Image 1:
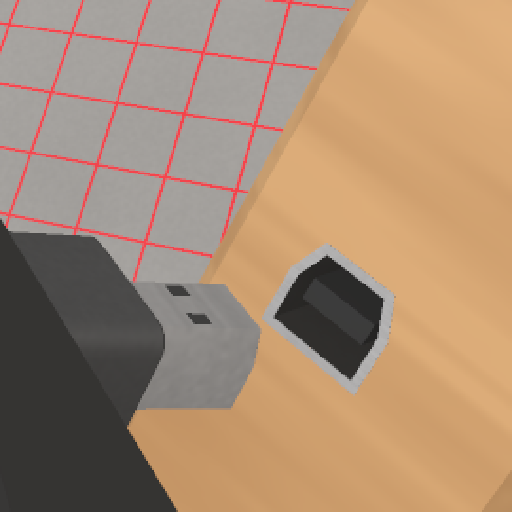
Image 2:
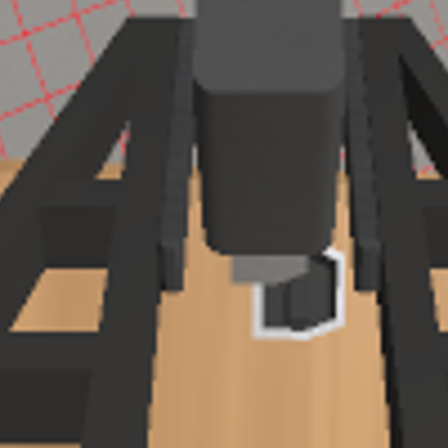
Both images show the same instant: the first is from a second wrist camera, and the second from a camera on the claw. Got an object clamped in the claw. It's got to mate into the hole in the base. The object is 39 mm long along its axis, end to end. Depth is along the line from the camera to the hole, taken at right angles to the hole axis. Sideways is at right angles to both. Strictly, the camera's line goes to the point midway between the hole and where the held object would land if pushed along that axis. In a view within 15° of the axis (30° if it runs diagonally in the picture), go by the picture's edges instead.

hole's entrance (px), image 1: (333, 313)
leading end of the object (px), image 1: (226, 341)
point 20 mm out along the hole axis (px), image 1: (197, 362)
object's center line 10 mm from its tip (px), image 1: (126, 339)
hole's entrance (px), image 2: (299, 288)
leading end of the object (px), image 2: (268, 247)
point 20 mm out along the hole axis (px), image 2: (308, 273)
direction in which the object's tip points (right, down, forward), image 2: [0.00, 0.64, 0.77]
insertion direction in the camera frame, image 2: [-0.02, 0.33, 0.95]
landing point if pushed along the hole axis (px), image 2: (267, 255)
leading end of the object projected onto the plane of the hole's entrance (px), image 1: (284, 320)
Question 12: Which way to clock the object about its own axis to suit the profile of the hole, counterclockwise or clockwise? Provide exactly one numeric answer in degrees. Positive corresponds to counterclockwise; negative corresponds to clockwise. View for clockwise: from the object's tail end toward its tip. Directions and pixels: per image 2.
-1
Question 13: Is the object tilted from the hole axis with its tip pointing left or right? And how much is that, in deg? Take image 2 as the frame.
1 degree right
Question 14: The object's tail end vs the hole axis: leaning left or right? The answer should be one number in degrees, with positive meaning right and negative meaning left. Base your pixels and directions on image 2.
-1
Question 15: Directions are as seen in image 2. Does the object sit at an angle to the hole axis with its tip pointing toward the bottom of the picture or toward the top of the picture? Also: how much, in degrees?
21 degrees down
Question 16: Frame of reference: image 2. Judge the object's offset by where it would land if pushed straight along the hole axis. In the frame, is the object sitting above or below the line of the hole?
Above
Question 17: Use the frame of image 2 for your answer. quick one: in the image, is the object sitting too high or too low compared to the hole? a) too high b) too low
a
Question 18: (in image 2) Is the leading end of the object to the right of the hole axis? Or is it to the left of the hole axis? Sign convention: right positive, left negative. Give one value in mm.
-3
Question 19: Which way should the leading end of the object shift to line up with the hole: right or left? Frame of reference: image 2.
right
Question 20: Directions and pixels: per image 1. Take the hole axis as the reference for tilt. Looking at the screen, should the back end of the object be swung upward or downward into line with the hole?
downward
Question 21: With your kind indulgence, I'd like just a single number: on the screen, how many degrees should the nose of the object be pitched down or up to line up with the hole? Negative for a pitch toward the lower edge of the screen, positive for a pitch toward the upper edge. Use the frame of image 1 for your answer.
+16°
